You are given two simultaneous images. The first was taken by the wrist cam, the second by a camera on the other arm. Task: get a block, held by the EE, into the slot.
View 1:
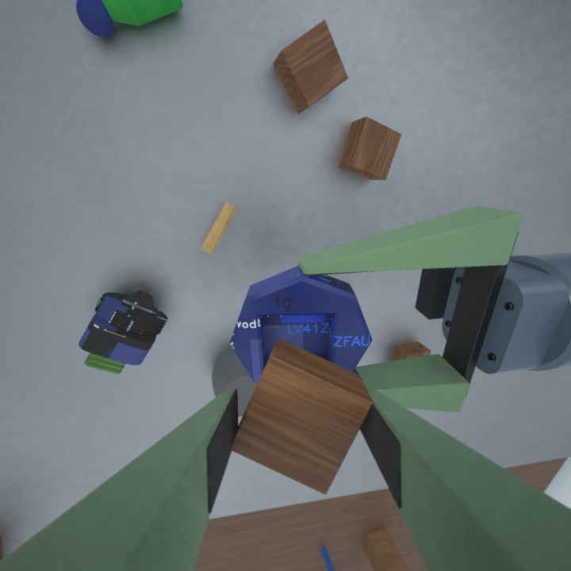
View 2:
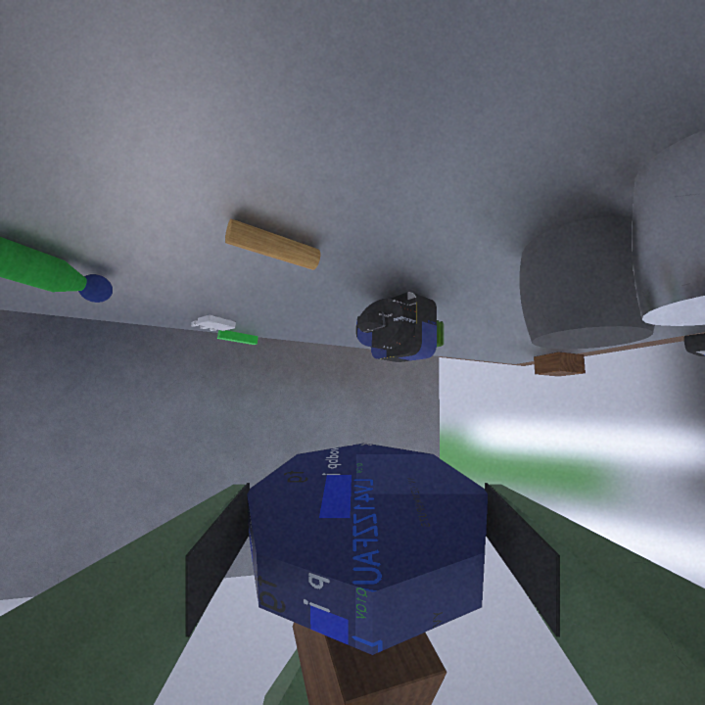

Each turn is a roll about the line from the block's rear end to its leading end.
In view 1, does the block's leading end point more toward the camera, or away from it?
away
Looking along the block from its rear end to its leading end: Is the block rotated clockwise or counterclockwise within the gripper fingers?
clockwise
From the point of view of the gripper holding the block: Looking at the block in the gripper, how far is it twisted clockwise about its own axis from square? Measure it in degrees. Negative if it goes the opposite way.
25
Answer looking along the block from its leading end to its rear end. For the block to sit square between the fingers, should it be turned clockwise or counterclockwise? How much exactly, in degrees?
clockwise, 25 deg
